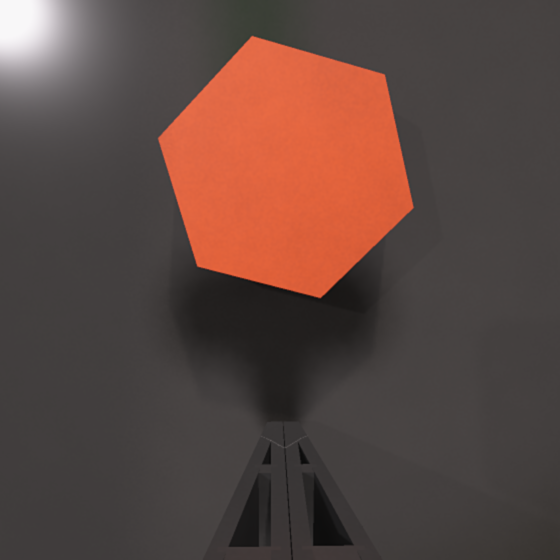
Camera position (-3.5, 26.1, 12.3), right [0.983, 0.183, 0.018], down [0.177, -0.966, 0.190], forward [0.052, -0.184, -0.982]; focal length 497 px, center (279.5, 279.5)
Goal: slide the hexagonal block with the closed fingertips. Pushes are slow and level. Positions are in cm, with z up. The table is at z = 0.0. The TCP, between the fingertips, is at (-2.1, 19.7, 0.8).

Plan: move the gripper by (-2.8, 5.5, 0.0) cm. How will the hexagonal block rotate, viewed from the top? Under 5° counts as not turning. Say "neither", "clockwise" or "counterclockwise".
clockwise

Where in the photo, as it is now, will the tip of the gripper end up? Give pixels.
(207, 207)

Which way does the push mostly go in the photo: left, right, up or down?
up

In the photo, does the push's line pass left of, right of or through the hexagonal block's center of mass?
Left of it

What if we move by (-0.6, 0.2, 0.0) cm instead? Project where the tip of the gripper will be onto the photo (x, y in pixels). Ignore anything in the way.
(261, 437)

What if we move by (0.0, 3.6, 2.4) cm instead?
(320, 342)

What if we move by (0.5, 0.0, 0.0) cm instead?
(303, 449)
